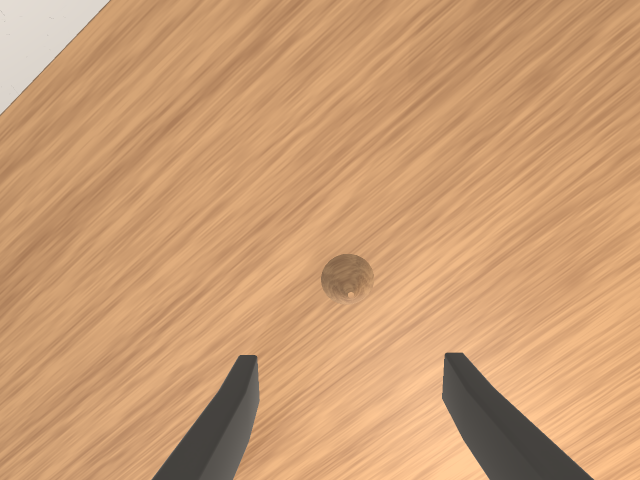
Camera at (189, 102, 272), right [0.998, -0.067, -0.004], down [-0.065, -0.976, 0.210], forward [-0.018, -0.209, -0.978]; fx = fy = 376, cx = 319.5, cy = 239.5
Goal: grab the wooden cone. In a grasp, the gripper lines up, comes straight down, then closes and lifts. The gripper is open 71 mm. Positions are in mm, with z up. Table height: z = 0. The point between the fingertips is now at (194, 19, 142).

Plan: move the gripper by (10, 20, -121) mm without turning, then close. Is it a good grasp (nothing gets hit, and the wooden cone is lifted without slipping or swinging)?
No.

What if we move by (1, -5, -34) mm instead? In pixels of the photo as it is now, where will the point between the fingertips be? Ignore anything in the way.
(348, 347)

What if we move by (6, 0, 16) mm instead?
(370, 403)

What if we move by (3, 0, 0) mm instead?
(359, 377)

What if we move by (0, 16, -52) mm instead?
(341, 291)
